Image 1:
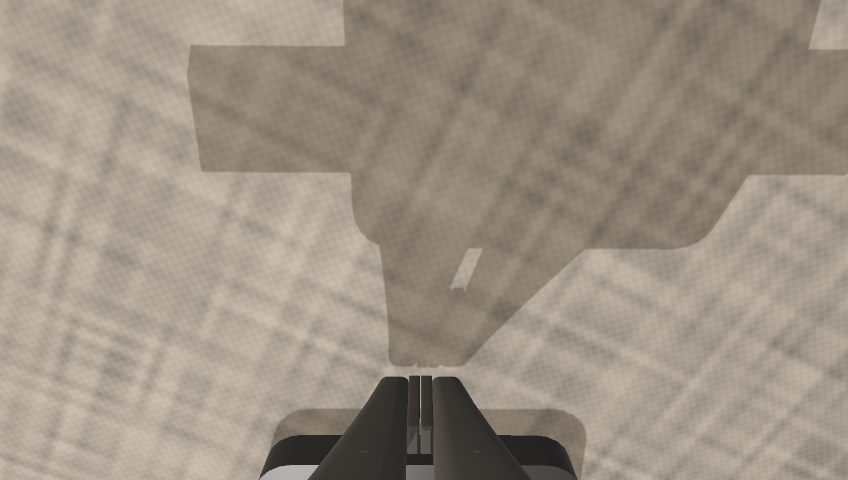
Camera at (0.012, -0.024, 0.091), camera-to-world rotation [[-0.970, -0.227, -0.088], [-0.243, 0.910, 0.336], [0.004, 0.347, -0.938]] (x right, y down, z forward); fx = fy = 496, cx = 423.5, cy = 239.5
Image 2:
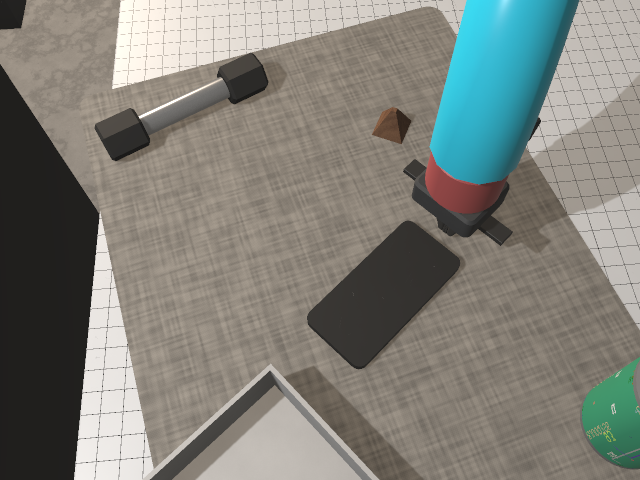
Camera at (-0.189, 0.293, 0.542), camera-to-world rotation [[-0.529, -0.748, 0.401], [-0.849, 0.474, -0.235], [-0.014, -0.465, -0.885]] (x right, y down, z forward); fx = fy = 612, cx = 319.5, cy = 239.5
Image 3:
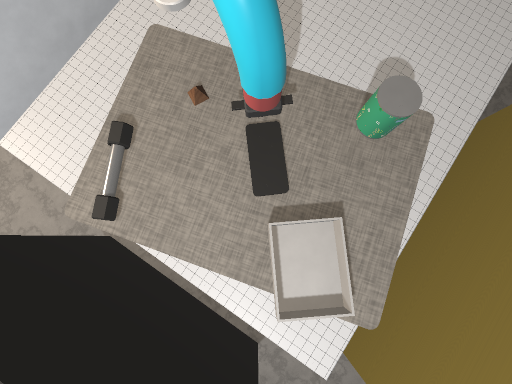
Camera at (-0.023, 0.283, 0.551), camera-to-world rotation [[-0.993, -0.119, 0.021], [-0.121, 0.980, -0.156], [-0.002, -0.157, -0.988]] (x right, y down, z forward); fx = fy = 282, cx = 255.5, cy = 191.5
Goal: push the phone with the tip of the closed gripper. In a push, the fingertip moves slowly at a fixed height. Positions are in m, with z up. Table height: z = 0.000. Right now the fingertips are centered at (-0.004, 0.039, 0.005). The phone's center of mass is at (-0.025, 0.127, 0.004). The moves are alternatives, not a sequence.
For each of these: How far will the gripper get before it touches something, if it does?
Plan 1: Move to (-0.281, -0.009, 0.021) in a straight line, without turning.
About 0.142 m
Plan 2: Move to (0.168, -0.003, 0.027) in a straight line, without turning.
About 0.123 m
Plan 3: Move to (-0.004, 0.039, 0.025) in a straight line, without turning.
All the way
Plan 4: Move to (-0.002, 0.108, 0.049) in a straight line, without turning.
All the way
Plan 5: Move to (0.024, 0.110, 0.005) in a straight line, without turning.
About 0.018 m
